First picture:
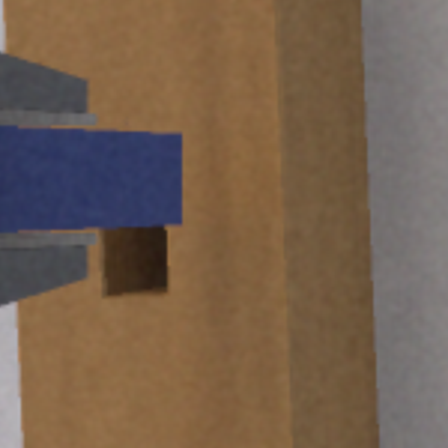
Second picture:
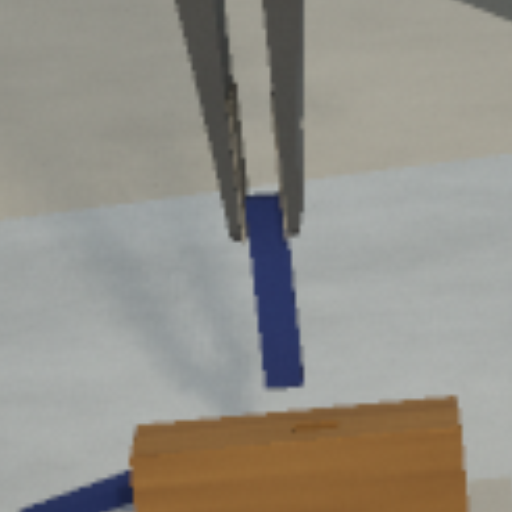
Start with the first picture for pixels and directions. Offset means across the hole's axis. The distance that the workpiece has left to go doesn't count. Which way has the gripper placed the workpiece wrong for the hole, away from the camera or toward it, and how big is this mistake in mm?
Toward the camera, 5 mm.
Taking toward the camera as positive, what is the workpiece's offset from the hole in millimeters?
5 mm
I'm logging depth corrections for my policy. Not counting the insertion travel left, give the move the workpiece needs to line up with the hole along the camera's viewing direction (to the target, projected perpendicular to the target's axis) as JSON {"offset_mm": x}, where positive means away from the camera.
{"offset_mm": 5}
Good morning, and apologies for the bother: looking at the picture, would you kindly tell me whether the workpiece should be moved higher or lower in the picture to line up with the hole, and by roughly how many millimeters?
Lower, by 5 mm
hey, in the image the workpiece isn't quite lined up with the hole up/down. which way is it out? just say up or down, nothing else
up
